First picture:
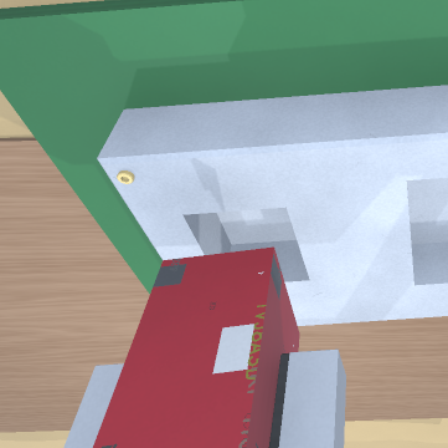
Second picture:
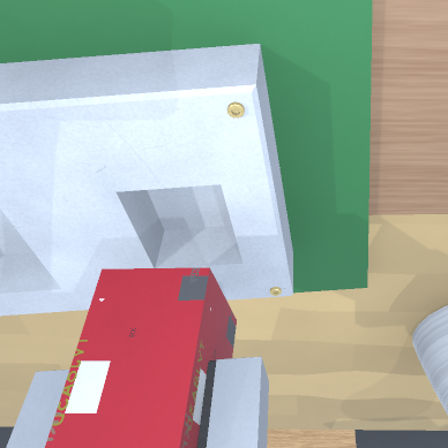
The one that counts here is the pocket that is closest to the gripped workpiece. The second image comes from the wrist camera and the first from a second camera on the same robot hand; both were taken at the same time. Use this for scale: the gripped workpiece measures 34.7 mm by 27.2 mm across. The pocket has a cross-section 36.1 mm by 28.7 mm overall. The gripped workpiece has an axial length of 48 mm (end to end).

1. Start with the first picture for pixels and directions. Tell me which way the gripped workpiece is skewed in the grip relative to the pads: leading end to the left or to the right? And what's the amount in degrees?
Left, 4 degrees
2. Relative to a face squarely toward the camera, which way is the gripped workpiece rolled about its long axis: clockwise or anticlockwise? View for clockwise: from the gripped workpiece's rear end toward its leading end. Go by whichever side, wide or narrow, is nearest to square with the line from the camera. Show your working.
Across its leading end, its midline runs from (184, 306) to (287, 293)
Square to the camera, that would run from (182, 293) to (288, 305)
So it's rolled about 21° anticlockwise
Answer: Anticlockwise
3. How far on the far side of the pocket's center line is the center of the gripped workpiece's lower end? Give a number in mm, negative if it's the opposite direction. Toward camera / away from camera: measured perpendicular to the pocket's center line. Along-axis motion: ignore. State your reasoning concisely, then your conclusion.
The first picture: leading end at (236, 299), pocket at (251, 250)
The second picture: leading end at (175, 297), pocket at (184, 230)
Let g be the gap along the axis, d the offset away from the first picture's camera, and s the offset to the right in the first picture
s ≈ -1.2 mm
In the first picture it looks 13.2 mm out along the axis: 0.82 g + 0.57 d = 13.2
In the second picture it looks 18.2 mm out along the axis: 0.78 g - 0.63 d = 18.2
Solving: g = 19.4 mm, d = -4.8 mm
Answer: -4.8
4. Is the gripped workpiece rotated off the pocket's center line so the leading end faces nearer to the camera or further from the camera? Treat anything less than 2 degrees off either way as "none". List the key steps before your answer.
Leading end at (236, 299)
30 mm back along its center line: (214, 411)
If it were straight, that would be at (211, 421)
The difference has a component of 8.3 px nearer to the camera
At about 1.72 px/mm, that's 8.3 / 1.72 = 4.8 mm
Its rear end leans asin(4.8 / 30) = 9° that way, so its leading end points further from the camera
Answer: Further
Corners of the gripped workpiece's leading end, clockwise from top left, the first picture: (162, 260), (274, 246), (299, 333), (203, 345)
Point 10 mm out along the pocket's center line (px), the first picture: (245, 279)
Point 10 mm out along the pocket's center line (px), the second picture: (179, 258)
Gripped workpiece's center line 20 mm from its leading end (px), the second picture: (160, 373)
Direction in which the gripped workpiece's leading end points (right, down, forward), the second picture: [0.02, -0.79, 0.62]
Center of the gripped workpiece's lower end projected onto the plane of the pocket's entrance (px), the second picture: (187, 241)
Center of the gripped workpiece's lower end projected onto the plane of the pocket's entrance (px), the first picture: (248, 239)
